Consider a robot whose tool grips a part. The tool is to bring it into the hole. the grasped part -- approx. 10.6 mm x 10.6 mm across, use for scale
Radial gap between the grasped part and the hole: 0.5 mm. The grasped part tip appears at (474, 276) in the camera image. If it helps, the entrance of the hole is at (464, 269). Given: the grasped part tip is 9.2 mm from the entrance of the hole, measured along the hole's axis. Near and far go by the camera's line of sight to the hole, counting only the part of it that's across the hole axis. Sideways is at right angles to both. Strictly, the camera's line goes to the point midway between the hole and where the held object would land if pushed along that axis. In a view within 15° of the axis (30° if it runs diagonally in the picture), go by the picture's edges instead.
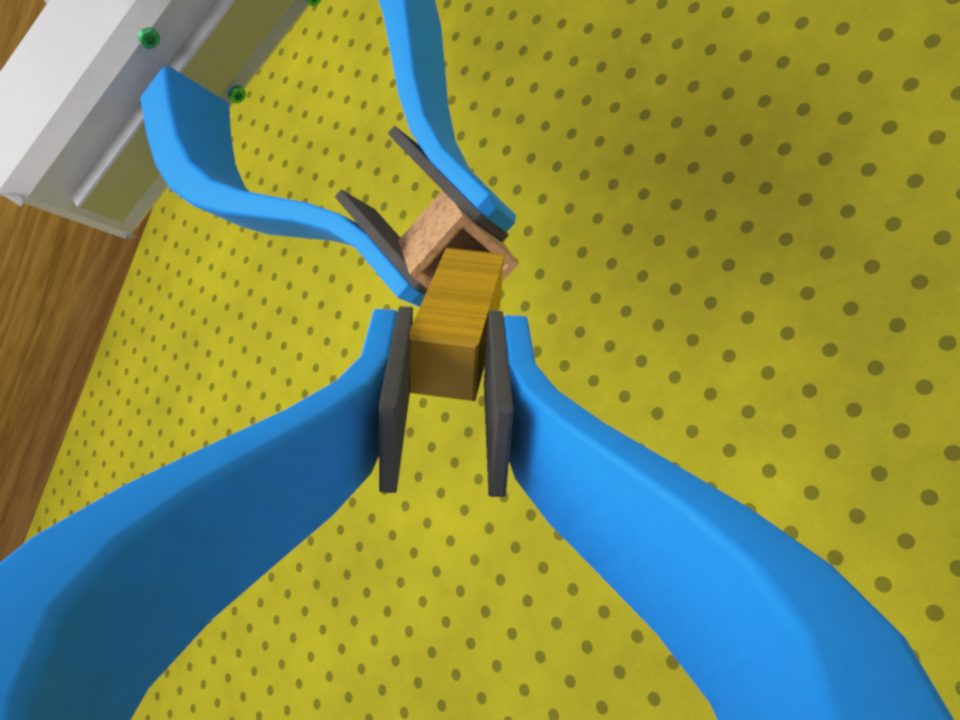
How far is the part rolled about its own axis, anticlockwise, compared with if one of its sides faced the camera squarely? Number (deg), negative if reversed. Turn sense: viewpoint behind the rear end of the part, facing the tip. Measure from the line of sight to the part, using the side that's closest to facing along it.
14
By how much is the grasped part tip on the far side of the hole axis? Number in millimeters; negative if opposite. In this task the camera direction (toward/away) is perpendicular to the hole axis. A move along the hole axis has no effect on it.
-2
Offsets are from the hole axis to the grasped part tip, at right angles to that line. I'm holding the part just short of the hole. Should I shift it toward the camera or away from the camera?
I should shift it away from the camera.
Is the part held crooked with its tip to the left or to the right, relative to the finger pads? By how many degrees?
9° right
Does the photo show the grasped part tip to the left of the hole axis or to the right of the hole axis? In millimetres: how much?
1 mm right
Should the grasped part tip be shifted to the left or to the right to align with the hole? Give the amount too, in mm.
1 mm left
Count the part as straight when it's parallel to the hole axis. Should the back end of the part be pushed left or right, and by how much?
Right, 20°
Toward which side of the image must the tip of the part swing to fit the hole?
Left
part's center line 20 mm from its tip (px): (455, 331)
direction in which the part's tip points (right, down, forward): [0.15, -0.54, 0.83]
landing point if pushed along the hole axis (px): (465, 260)
